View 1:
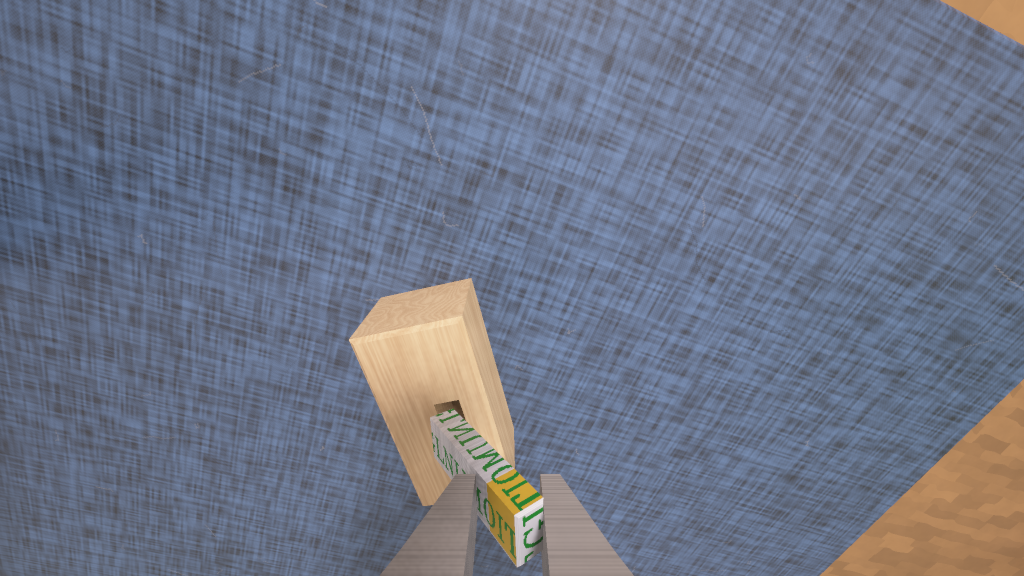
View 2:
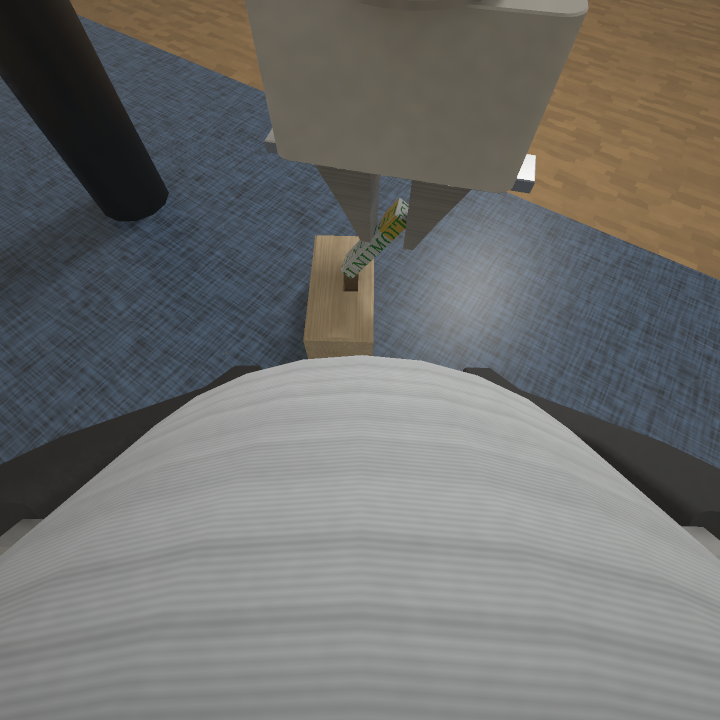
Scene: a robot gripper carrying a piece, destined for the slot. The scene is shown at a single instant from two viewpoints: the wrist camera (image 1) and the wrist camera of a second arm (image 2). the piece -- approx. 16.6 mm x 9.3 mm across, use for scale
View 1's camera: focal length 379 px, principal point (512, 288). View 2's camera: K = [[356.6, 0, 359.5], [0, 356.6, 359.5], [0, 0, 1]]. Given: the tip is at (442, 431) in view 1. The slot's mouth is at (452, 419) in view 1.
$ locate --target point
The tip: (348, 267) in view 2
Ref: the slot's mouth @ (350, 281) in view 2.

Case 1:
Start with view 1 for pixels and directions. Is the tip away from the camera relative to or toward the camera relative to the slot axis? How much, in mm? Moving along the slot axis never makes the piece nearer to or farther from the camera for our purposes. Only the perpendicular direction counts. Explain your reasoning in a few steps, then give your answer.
View 1: tip at (442, 431), slot at (452, 419)
View 2: tip at (348, 267), slot at (350, 281)
Let g be the gap along the axis, d the offset away from view 1's camera, and s the offset to the right in view 1
s ≈ -2.8 mm
In view 1 it looks 4.7 mm out along the axis: 0.67 g + 0.74 d + 0.01 s = 4.7
In view 2 it looks 8.8 mm out along the axis: 0.64 g - 0.68 d - 0.37 s = 8.8
Solving: g = 9.6 mm, d = -2.3 mm
Final answer: toward, 2.3 mm
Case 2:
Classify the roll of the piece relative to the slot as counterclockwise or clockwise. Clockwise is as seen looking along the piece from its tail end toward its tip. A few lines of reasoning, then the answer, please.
Across its tip, its midline runs from (433, 435) to (452, 427)
Matched to the slot, that would run from (433, 437) to (451, 425)
So it's rolled about 13° clockwise
Final answer: clockwise
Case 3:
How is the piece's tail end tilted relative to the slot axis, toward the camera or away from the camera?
toward
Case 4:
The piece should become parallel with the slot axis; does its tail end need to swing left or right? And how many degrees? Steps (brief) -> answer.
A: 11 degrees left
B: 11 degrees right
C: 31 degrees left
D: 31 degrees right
Tip at (442, 431)
50 mm back along its center line: (520, 521)
If it were straight, that would be at (412, 575)
The difference has a component of 97.9 px right
At about 3.81 px/mm, that's 97.9 / 3.81 = 25.7 mm
Its tail end leans asin(25.7 / 50) = 31° that way, so its tip points left
Final answer: C
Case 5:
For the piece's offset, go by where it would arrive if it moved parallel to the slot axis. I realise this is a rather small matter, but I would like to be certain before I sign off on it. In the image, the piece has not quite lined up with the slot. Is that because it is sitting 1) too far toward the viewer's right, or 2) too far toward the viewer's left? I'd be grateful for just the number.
2
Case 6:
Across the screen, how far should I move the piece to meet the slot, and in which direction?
2.8 mm to the right
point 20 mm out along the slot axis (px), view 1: (445, 459)
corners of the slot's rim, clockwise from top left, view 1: (433, 404), (458, 399), (470, 433), (446, 438)
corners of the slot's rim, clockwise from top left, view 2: (343, 270), (358, 271), (357, 291), (342, 291)
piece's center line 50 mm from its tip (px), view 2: (398, 216)
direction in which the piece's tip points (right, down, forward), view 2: [-0.58, 0.37, 0.73]
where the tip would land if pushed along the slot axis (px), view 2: (348, 277)
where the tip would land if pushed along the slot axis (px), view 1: (446, 413)
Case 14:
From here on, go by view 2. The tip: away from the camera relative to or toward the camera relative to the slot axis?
away
